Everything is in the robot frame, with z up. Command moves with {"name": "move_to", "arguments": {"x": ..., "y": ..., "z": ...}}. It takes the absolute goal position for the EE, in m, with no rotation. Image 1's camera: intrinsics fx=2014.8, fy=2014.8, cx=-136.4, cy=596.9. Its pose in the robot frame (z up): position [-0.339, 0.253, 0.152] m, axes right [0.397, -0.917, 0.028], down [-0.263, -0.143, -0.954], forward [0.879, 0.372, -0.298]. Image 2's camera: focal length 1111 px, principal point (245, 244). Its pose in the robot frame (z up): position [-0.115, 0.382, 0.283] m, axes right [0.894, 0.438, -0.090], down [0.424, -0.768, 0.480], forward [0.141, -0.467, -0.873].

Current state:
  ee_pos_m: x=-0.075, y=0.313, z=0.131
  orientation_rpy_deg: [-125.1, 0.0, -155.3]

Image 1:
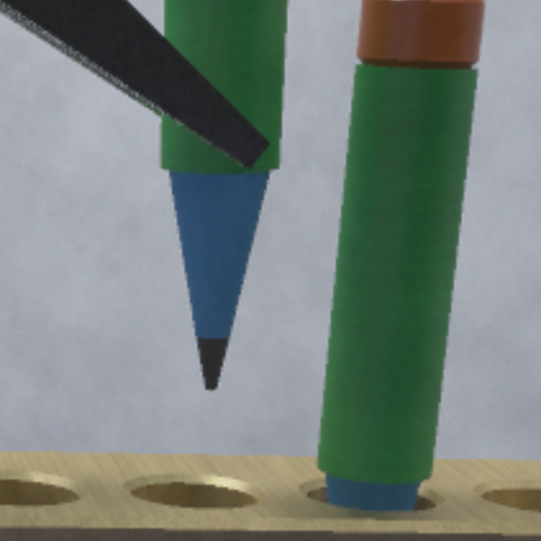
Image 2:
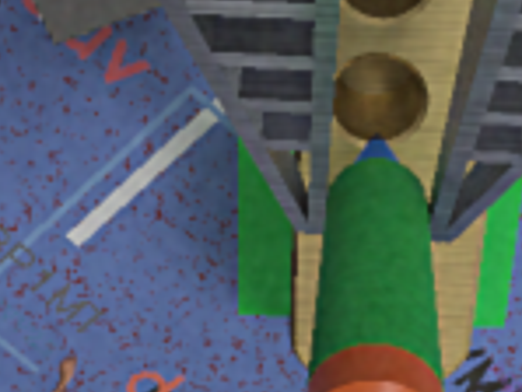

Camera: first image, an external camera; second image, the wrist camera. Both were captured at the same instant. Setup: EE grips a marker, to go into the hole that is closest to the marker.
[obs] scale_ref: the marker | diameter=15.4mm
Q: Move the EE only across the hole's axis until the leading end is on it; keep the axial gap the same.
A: {"name": "move_to", "arguments": {"x": -0.075, "y": 0.314, "z": 0.131}}
